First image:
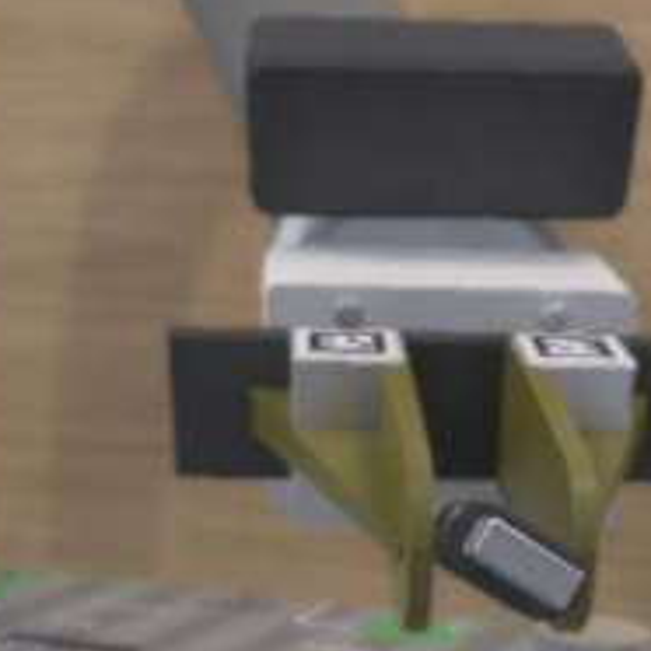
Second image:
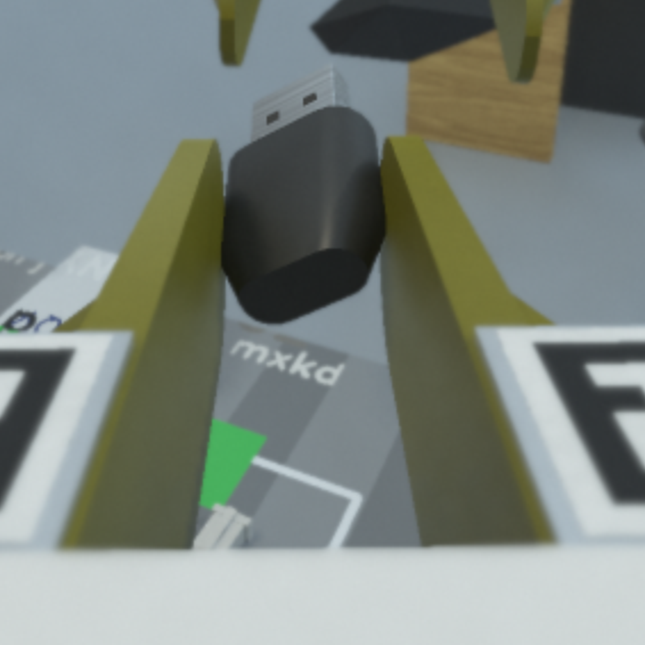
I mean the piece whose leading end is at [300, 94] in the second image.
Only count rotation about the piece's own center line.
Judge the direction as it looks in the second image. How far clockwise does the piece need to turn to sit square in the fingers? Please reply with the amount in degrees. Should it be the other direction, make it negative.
31

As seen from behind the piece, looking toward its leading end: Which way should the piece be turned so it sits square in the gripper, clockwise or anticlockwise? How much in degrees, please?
clockwise, 31°

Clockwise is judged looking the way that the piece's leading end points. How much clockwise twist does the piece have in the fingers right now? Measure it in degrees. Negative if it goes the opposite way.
-31

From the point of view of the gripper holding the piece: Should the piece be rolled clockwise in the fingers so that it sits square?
yes
